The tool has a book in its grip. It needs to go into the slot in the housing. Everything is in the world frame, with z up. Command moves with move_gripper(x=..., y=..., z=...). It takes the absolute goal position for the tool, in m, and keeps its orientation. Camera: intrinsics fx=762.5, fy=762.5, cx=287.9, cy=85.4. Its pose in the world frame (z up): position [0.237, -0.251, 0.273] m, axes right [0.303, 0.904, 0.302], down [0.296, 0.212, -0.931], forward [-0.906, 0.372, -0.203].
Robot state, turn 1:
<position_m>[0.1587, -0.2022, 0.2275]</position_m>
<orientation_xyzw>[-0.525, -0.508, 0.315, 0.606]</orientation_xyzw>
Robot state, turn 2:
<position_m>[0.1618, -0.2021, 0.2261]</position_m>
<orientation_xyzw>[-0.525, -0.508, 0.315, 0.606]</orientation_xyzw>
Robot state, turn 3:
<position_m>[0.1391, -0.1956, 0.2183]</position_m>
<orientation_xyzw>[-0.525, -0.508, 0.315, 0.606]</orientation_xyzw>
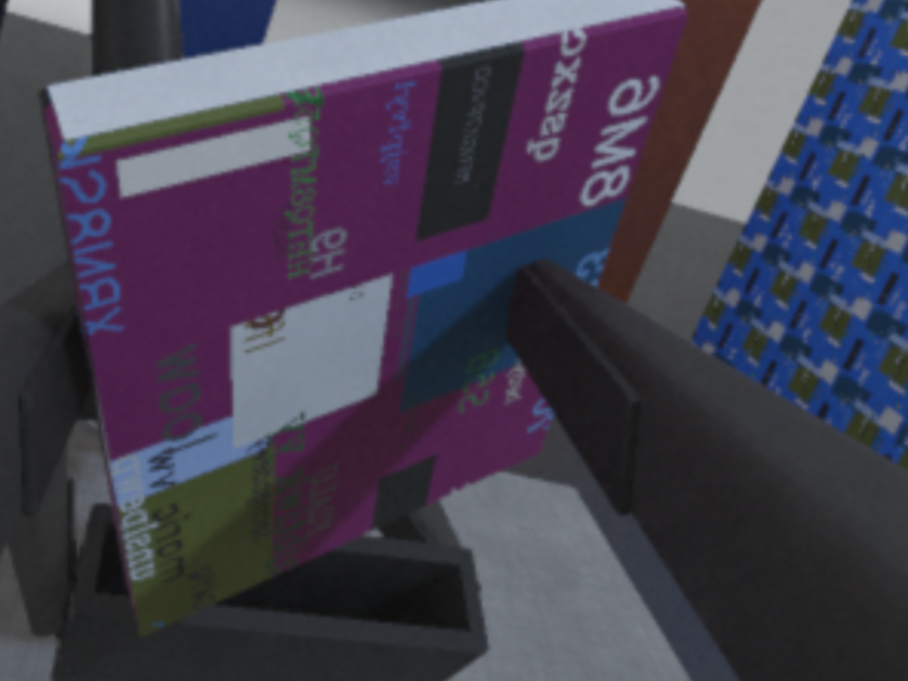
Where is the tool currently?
[0.1391, -0.1956, 0.2183]

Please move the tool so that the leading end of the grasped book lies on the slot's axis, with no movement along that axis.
move_gripper(x=0.1387, y=-0.1956, z=0.2185)

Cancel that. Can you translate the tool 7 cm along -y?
move_gripper(x=0.1391, y=-0.2656, z=0.2183)
